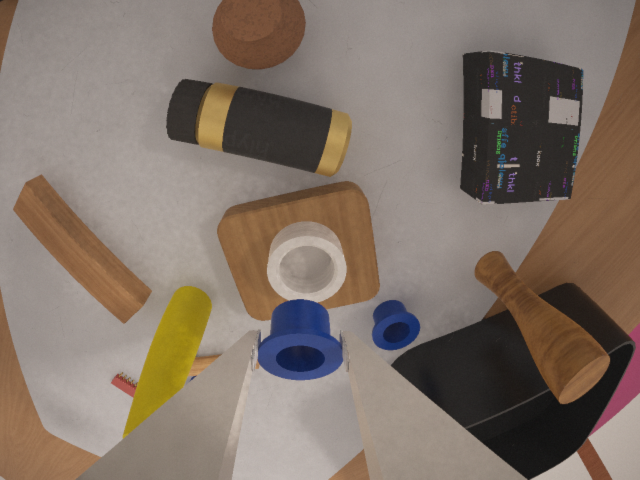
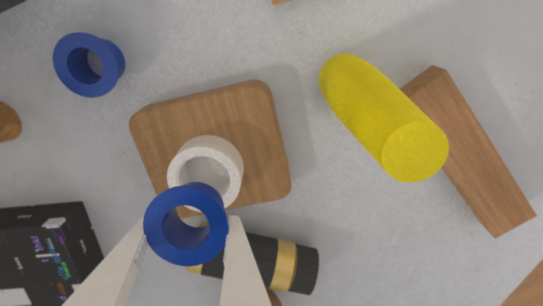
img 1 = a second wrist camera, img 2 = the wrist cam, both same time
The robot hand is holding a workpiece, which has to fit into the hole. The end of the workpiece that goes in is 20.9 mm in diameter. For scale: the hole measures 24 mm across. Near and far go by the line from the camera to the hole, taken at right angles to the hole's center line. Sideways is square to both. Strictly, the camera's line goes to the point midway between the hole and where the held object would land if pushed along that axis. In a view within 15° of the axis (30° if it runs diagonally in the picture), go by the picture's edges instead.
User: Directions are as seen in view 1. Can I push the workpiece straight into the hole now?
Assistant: No. Tilt the workpiece's rear end 10° nearer to the camera, pivoting on its leading end. Move the workpiece 3 mm to the right and 3 mm nearer to the camera. Then guide it straight in.
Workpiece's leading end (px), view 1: [300, 318]
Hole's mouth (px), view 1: [306, 272]
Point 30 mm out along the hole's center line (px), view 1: [309, 317]
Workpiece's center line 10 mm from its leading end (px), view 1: [300, 341]
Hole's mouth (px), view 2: [203, 181]
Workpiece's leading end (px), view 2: [197, 207]
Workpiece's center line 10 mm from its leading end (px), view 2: [190, 218]
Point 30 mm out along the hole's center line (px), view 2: [187, 218]
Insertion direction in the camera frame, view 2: [0.02, -0.40, 0.92]
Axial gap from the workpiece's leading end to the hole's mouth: 27 mm
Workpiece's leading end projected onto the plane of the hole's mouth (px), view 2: [210, 175]
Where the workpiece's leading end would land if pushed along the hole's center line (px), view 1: [299, 277]
